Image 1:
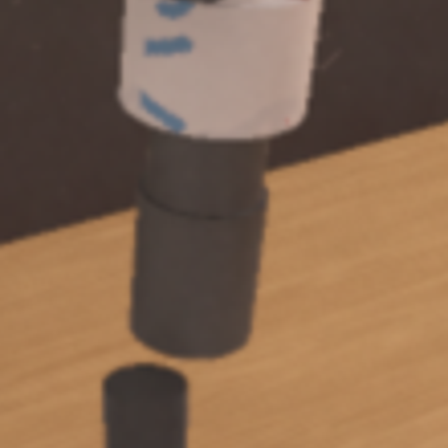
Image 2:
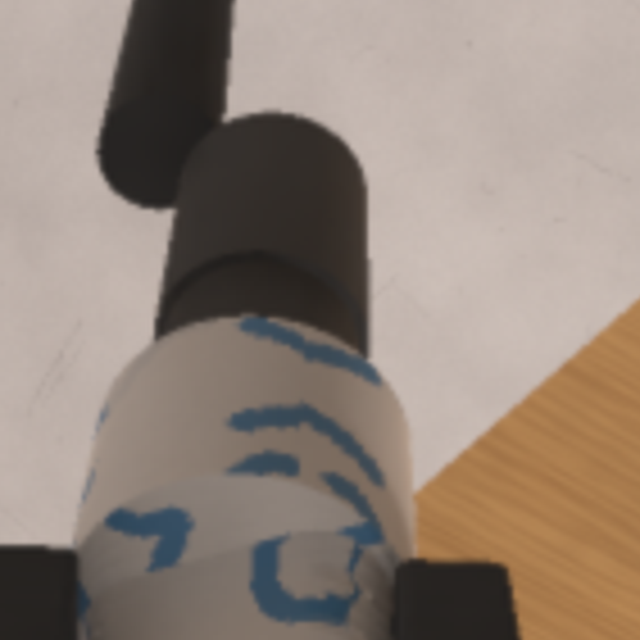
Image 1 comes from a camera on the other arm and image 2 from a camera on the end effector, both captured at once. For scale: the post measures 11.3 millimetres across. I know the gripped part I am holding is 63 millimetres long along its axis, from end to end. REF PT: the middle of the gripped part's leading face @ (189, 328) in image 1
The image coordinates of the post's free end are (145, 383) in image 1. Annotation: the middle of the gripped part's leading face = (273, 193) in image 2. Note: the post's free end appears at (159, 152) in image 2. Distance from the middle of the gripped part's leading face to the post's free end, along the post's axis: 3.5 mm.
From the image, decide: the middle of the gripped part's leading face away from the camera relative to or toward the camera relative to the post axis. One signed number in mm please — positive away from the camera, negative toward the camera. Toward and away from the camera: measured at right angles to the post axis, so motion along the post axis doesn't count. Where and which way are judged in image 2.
+1

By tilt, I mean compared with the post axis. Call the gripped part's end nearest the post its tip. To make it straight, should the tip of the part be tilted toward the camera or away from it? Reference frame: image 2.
The tip should be tilted 5° away from the camera.

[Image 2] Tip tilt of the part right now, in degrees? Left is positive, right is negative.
-2°

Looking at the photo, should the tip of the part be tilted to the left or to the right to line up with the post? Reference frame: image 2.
To the left.

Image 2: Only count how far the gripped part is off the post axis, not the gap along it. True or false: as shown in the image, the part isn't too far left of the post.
True

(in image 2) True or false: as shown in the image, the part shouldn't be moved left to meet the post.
False
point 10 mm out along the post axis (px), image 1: (145, 314)
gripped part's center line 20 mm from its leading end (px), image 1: (203, 191)
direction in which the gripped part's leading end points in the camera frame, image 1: [-0.06, 0.80, 0.59]
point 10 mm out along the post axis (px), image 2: (150, 207)
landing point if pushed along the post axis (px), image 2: (273, 174)
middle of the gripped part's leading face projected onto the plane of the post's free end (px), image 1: (189, 352)
